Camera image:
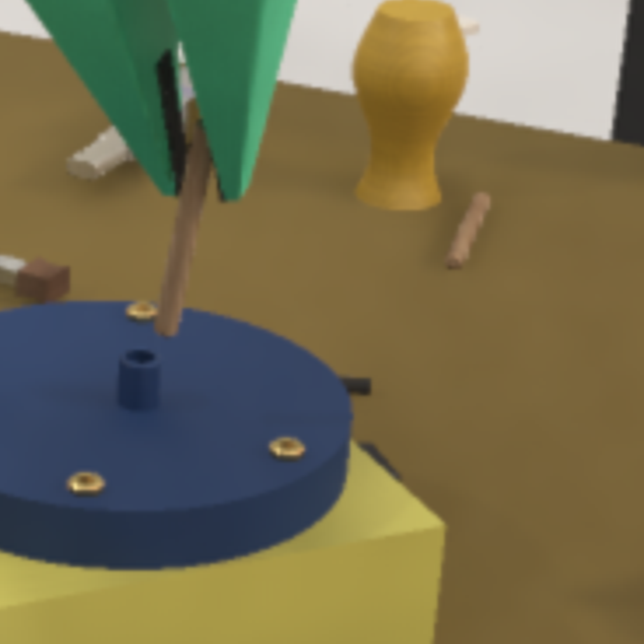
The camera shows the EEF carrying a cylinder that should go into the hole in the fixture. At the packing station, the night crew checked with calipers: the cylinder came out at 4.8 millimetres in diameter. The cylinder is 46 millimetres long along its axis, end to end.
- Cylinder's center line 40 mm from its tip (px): (202,150)
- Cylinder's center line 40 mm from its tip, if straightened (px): (174,143)
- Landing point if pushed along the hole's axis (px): (162,375)
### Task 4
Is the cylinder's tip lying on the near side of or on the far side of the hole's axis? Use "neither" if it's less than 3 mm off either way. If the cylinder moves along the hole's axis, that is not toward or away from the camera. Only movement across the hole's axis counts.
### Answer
Near side
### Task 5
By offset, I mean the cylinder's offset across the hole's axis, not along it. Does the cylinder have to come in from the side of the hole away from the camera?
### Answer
No
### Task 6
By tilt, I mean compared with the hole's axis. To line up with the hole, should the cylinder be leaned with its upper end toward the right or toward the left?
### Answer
Its upper end should be leaned toward the left.
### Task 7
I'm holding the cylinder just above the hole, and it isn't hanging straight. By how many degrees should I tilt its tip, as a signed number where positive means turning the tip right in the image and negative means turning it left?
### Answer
7°
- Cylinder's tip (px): (164,333)
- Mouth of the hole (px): (140,356)
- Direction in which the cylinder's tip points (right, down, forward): [-0.10, 0.85, 0.52]
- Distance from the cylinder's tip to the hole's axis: 9.2 mm
